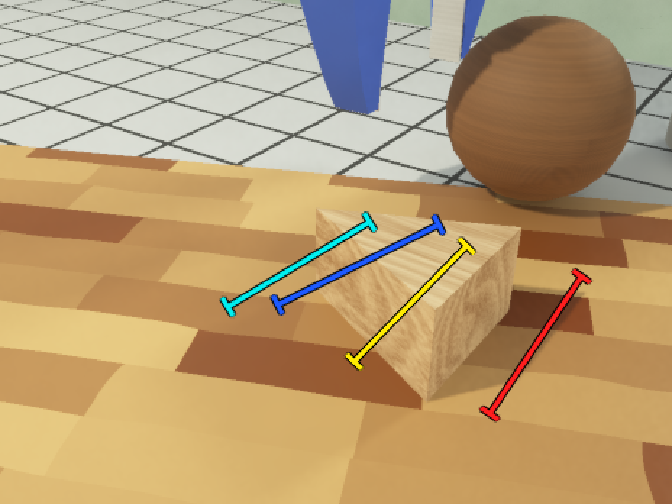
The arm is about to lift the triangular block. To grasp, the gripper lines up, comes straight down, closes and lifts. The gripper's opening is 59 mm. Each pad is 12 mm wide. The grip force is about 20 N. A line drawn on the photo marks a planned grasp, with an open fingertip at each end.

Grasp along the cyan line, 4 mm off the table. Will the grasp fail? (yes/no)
yes
